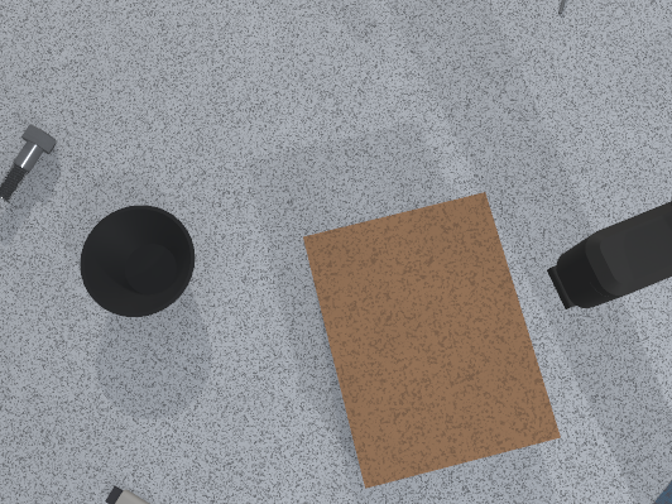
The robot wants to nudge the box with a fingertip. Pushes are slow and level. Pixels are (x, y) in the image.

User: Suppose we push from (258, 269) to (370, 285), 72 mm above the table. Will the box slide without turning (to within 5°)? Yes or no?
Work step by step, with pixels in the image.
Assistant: In the image, it goes mostly right.
The center of mass is at (421, 339). Projected to the push's height, it's at (426, 334).
The push's line passes above the center of mass.
Pushing right, above the center of mass, turns it clockwise.
Answer: No
